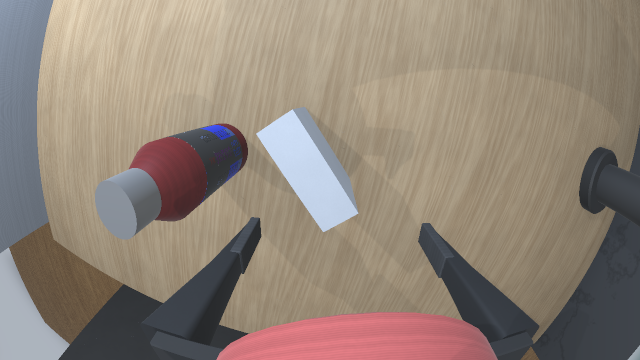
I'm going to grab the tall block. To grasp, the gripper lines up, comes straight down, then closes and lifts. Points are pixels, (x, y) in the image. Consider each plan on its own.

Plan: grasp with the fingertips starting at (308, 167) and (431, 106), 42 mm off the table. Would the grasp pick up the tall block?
No

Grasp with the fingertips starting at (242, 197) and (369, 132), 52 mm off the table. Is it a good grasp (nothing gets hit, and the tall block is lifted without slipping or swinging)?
Yes.

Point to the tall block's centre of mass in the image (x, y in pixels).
(312, 160)

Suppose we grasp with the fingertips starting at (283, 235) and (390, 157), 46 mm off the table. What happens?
It's held firmly, and lifts cleanly.

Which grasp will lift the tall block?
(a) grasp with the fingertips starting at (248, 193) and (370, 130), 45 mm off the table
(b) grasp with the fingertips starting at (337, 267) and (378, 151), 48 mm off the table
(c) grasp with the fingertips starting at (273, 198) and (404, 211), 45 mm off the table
(a)

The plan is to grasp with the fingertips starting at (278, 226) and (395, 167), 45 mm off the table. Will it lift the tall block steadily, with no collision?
Yes

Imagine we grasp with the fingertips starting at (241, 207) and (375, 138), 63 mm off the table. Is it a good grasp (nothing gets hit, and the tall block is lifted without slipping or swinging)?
Yes.

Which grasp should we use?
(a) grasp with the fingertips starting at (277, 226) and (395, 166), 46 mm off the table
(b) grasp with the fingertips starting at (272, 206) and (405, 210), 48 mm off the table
(a)
